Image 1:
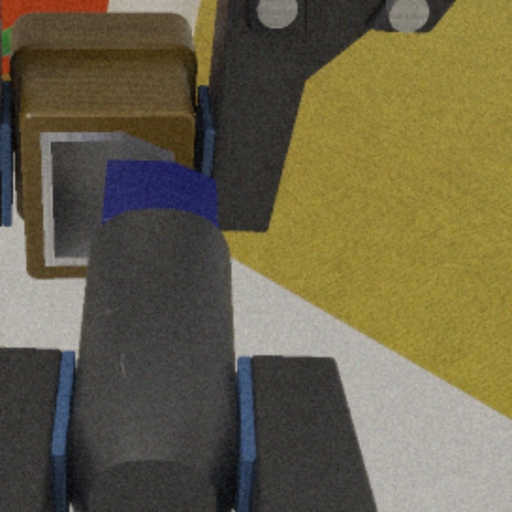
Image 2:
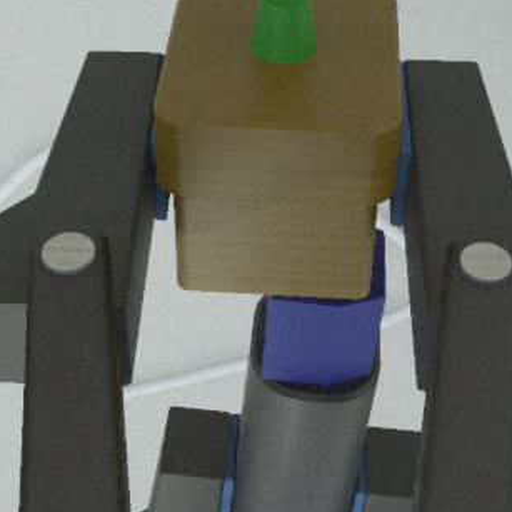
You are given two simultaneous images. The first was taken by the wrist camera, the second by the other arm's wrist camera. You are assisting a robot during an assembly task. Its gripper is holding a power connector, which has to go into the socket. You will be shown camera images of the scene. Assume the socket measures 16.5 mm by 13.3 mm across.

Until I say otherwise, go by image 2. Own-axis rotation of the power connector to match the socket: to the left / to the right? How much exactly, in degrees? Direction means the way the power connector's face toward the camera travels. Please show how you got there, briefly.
Across its tip, its midline runs from (276, 249) to (385, 261)
Matched to the socket, that would run from (276, 249) to (385, 261)
So it's rolled about 0°
So: 0 degrees

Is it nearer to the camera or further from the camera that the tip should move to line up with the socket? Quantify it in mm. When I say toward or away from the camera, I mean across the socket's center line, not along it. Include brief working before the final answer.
Image 2: tip at (331, 255), socket at (278, 222)
Image 1: tip at (160, 218), socket at (107, 200)
Let g be the gap along the axis, d the offset away from image 2's camera, and s the offset to the right in image 2
s ≈ 6.1 mm
In image 2 it looks 3.6 mm out along the axis: 0.74 g - 0.67 d + 0.02 s = 3.6
In image 1 it looks 2.5 mm out along the axis: 0.54 g + 0.84 d + 0.05 s = 2.5
Solving: g = 4.5 mm, d = -0.3 mm
So: Further, 0.3 mm

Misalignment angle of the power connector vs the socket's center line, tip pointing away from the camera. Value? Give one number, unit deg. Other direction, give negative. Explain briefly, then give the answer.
Tip at (331, 255)
30 mm back along its center line: (301, 426)
If it were straight, that would be at (320, 423)
The difference has a component of 4.4 px nearer to the camera
At about 6.23 px/mm, that's 4.4 / 6.23 = 0.7 mm
Its back end leans asin(0.7 / 30) = 1° that way, so its tip points further from the camera
So: 1

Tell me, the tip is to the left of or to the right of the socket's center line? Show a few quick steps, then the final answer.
Tip at (331, 255), socket at (278, 222)
Gap along the axis ≈ 4.5 mm
Pushed straight in, it lands at (333, 226)
Its miss has a component of 54.6 px to the right
Scale that way ≈ 8.89 px/mm
Offset = 54.6 / 8.89 = 6.1 mm
So: Right
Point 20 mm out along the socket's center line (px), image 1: (114, 299)
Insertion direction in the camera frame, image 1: [-0.07, -0.65, 0.76]
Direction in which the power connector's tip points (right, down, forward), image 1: [0.01, -0.63, 0.78]
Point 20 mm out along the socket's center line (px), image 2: (275, 343)
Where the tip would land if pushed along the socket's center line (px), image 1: (158, 198)

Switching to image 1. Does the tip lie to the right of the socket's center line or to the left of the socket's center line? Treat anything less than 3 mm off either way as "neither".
Right

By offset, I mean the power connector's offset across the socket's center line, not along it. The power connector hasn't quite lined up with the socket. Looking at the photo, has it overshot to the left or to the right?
It has overshot to the right.
